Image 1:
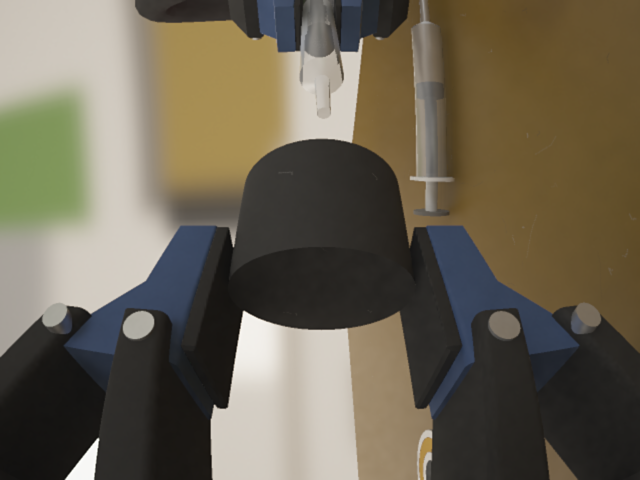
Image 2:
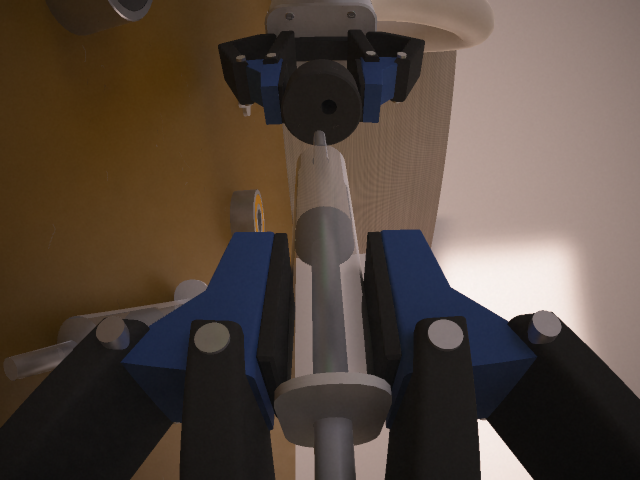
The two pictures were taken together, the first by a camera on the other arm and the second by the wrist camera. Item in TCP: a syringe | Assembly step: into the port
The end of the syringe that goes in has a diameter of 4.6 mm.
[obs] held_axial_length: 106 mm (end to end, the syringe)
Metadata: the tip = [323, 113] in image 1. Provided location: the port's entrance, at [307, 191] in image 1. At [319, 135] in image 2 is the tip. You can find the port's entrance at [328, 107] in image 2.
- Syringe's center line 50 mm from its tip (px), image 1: [319, 40]
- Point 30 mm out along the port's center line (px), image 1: [310, 108]
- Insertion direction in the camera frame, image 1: [0.00, 0.81, -0.59]
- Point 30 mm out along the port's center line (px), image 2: [330, 137]
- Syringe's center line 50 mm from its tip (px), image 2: [324, 235]
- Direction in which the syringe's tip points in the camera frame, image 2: [-0.03, -0.64, 0.76]
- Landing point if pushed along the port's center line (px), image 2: [319, 107]
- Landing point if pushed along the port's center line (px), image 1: [324, 191]
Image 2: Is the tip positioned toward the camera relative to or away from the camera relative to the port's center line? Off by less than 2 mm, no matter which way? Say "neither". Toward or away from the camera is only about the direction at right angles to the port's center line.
neither
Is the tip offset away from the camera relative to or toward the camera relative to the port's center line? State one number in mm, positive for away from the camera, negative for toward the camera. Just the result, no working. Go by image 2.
+0.2
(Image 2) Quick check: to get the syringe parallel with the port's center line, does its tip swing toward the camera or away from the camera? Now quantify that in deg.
Away, 1 degree
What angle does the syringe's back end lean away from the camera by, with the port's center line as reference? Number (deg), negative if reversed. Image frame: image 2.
+1
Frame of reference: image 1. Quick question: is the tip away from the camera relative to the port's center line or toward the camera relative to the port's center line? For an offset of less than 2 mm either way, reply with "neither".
neither
